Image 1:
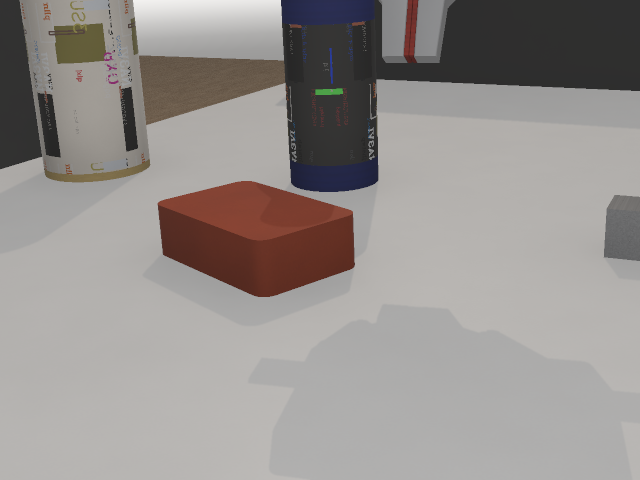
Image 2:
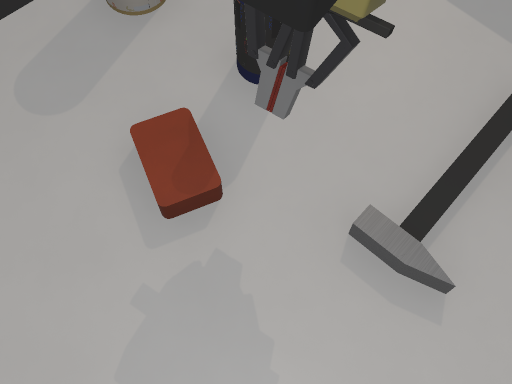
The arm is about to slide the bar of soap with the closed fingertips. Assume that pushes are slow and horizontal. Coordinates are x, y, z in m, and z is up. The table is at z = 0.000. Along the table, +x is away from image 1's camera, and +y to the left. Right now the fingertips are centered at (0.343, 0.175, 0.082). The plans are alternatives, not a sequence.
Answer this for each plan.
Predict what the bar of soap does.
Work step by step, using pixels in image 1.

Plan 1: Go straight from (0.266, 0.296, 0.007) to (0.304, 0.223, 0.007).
Center of mass: (253, 233)
Path: (126, 290) to (309, 250)
Looking along the push, its line passes 0.023 m right of the center of mass.
Pushing on the right turns it counterclockwise.
Answer: It slides, and turns counterclockwise by about 40° (seen from above).

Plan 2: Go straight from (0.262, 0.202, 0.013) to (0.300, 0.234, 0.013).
Center of mass: (253, 233)
Path: (362, 270) to (284, 242)
The line of the push goes through the center of mass.
That leaves almost no lever to turn it.
Answer: It slides along with almost no turn.
